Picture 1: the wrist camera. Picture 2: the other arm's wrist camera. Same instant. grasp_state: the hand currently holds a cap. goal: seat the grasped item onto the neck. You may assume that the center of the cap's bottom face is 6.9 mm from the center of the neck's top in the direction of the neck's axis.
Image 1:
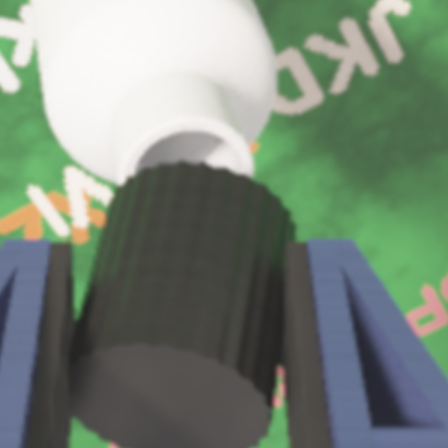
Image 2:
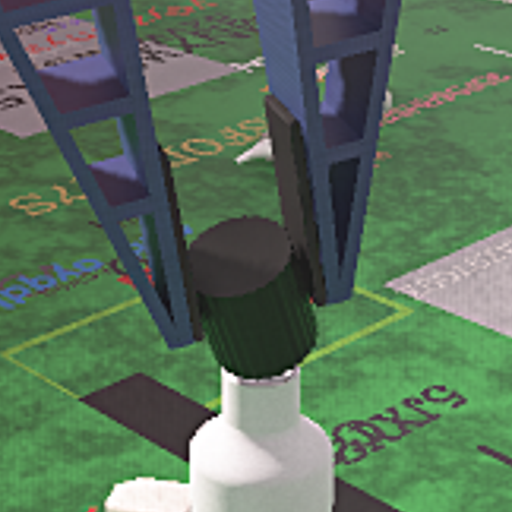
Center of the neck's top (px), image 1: (187, 176)
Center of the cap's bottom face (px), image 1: (201, 225)
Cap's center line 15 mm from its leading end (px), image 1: (178, 343)
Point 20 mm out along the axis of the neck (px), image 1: (220, 292)
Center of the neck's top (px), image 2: (260, 367)
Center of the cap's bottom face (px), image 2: (265, 338)
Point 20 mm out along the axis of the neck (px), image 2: (260, 272)
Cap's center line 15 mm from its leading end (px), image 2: (246, 283)
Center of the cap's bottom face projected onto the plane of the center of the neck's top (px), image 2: (265, 370)
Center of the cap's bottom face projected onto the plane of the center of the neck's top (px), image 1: (191, 188)

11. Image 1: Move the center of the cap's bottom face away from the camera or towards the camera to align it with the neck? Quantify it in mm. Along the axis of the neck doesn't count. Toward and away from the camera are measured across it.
2 mm towards

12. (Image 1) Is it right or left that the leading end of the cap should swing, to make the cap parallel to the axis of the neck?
Left

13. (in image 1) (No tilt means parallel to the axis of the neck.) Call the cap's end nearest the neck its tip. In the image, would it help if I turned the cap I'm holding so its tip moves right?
No

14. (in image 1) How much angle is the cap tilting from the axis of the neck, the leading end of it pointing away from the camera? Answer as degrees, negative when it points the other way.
-10

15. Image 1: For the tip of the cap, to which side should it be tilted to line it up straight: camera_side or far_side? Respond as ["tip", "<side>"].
["tip", "far_side"]
